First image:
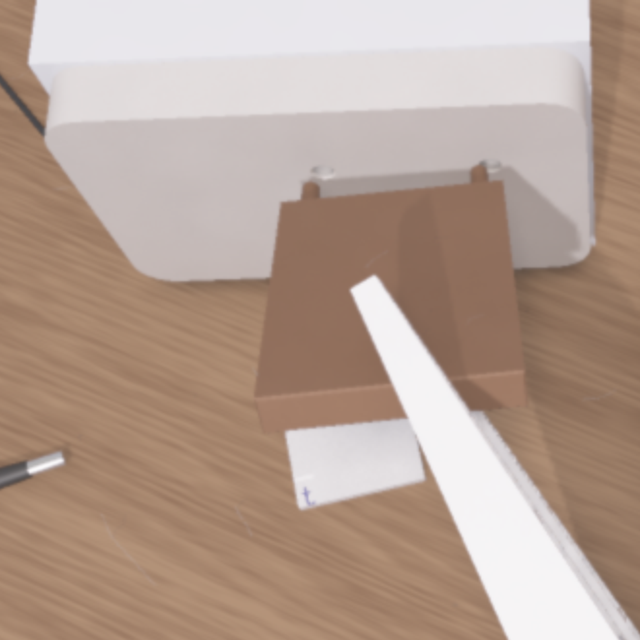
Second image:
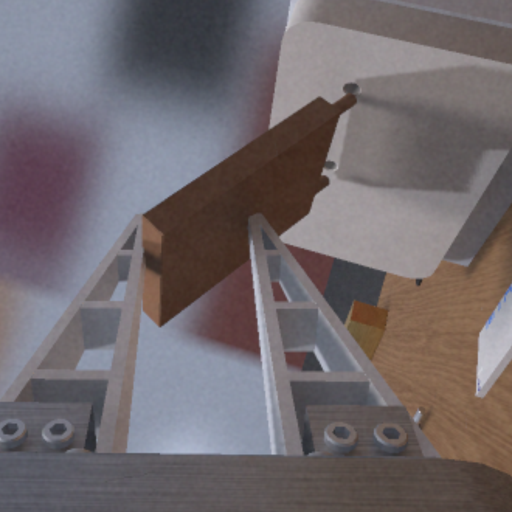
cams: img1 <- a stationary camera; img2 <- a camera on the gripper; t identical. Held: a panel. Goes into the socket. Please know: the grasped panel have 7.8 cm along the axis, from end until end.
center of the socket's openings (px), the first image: (406, 169)
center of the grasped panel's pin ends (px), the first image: (395, 180)
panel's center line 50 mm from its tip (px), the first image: (393, 311)
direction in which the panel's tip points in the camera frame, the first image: [-0.09, -0.65, 0.75]
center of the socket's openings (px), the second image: (340, 130)
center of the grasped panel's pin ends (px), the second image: (338, 141)
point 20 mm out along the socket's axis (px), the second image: (326, 179)
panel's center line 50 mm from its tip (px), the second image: (225, 223)
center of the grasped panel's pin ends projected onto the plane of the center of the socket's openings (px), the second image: (340, 136)
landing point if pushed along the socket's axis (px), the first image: (395, 170)
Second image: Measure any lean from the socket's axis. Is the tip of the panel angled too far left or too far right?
Too far right
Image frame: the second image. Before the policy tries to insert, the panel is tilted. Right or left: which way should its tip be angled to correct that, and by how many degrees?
Left, 29 degrees
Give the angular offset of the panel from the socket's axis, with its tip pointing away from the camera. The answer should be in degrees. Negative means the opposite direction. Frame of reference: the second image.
5
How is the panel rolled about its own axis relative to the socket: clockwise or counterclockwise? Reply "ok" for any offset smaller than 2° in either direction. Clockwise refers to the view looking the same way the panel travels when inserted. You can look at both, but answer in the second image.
ok
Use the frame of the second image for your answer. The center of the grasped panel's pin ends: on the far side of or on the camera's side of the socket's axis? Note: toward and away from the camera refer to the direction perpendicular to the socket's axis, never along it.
far side
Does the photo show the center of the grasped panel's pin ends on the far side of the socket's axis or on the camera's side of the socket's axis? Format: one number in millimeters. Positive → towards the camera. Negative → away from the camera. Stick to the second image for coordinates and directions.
-2.5
